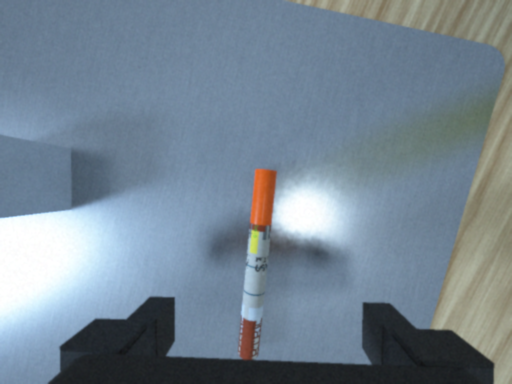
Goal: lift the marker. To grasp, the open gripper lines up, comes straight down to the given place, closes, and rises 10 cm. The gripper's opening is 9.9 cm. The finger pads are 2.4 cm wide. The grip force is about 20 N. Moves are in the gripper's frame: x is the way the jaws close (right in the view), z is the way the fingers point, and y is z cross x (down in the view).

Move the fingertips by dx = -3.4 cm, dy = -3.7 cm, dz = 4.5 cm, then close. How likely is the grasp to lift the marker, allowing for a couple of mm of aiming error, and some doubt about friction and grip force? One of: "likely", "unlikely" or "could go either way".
could go either way

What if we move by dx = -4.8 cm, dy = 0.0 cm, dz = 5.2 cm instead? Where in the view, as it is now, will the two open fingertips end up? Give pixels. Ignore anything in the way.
[142, 277] and [269, 280]

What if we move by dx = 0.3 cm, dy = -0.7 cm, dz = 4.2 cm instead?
[202, 275] and [340, 278]

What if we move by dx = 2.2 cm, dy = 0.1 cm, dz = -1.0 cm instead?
[210, 333] and [419, 341]
